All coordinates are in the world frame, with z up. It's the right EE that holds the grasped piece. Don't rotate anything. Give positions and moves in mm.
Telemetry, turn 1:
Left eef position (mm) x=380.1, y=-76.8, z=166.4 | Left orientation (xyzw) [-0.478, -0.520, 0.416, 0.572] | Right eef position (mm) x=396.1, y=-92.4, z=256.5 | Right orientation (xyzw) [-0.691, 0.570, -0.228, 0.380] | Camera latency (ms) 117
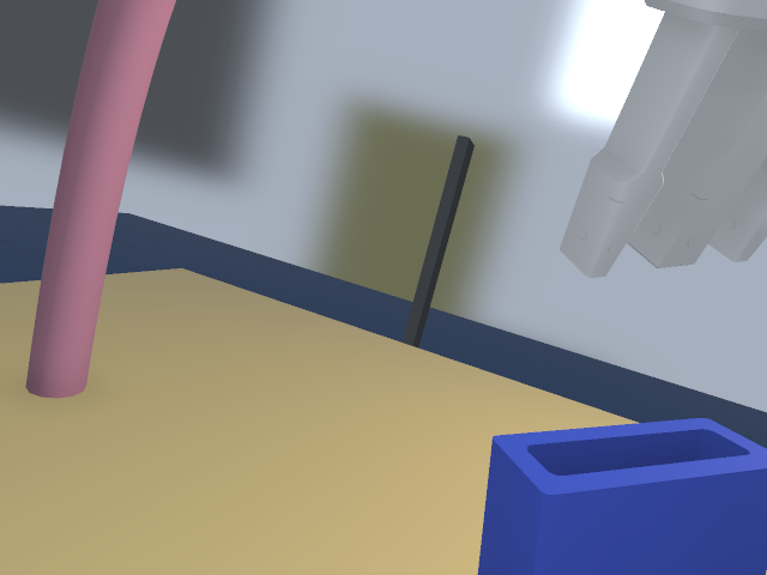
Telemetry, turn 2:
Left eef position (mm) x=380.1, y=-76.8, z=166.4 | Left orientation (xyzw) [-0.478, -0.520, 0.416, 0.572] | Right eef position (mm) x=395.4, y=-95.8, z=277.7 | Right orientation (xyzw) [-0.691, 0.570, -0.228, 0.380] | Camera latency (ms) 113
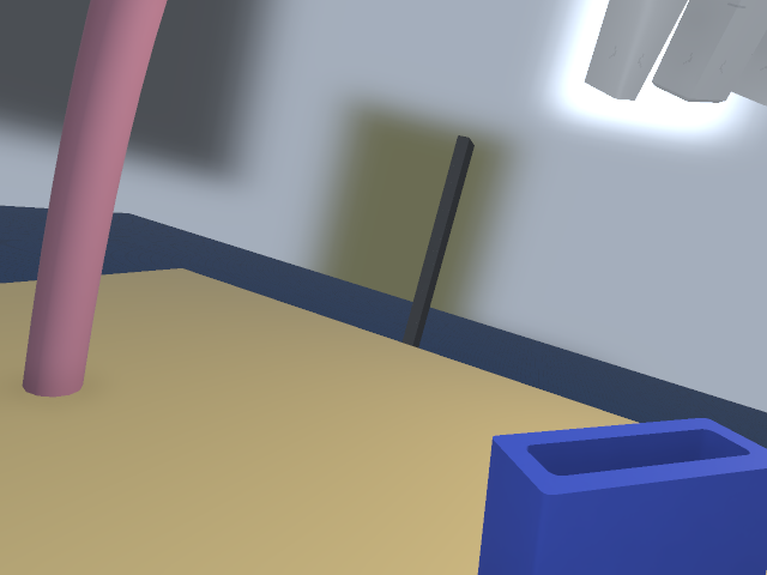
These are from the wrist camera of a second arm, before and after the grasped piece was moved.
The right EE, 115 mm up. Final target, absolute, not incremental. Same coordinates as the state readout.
x=395.4, y=-95.8, z=392.7
